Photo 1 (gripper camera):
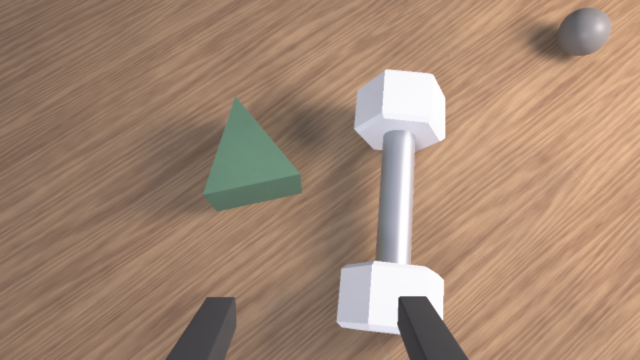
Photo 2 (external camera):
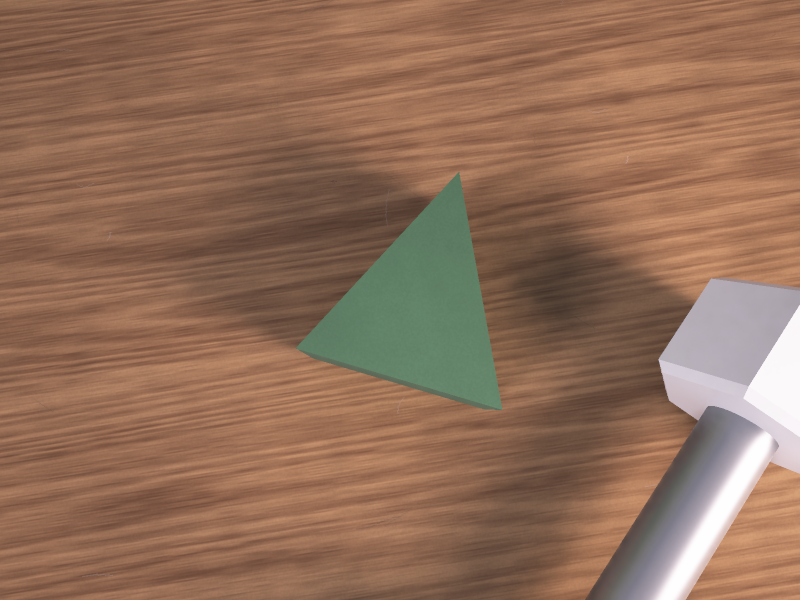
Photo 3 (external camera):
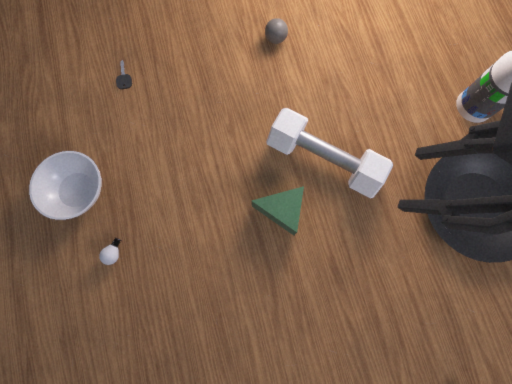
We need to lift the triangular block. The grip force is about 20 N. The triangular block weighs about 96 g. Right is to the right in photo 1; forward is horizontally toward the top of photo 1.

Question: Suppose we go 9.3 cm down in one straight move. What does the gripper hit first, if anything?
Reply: Nothing
